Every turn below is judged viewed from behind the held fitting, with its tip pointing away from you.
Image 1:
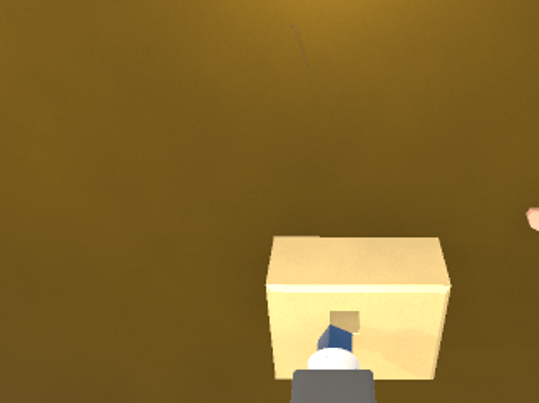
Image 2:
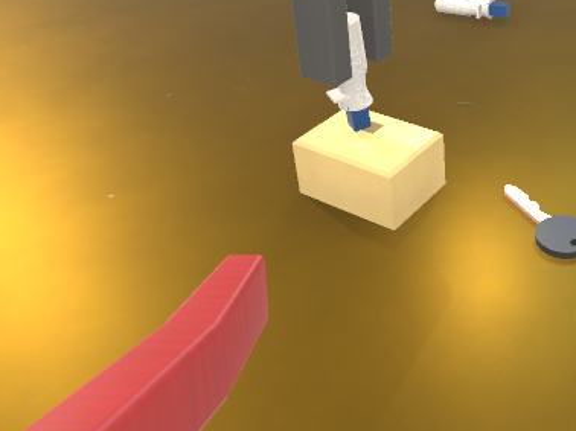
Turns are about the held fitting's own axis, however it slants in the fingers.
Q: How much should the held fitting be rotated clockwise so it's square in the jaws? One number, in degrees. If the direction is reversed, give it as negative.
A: -28
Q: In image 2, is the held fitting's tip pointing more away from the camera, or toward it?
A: away
